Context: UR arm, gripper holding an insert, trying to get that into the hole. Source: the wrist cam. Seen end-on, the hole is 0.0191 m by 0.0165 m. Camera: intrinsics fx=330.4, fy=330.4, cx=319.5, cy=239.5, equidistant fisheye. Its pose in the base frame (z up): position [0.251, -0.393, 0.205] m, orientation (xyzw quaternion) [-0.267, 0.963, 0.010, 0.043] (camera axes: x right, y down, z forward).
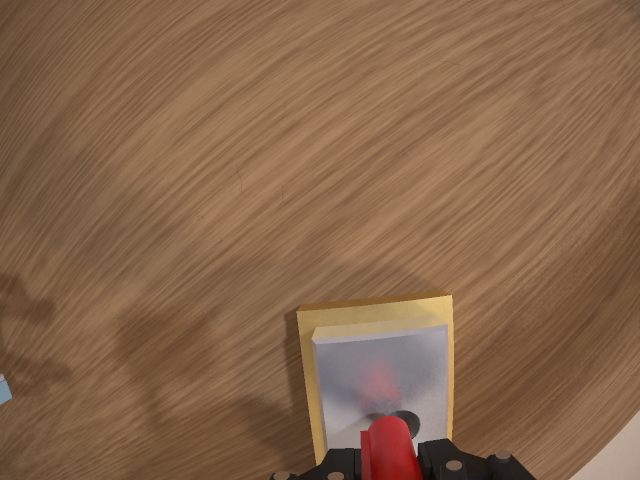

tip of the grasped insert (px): [387, 432]
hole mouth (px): [400, 427]
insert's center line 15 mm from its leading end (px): [391, 454]
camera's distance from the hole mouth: 14.4 cm
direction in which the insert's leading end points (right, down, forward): [0.09, 0.00, 1.00]
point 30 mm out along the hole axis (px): [411, 471]
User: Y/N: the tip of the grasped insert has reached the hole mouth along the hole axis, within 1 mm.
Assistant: no
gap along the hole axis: 8.1 mm
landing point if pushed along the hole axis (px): [385, 422]
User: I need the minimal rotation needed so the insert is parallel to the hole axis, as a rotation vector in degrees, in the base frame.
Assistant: [0, 0, 0]
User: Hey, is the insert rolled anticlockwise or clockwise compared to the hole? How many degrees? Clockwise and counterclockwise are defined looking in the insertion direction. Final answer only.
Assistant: 1 deg clockwise
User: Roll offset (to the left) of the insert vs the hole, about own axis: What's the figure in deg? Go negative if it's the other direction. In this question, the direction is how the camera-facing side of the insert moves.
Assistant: -1
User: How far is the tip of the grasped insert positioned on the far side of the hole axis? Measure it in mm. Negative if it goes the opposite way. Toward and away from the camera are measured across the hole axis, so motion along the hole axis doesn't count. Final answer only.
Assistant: -4.3
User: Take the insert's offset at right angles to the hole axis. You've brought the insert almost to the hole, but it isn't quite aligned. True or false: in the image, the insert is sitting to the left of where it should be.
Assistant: True
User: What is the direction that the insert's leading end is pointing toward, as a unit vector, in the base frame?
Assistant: [0.00, 0.00, -1.00]
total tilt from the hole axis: 0 deg
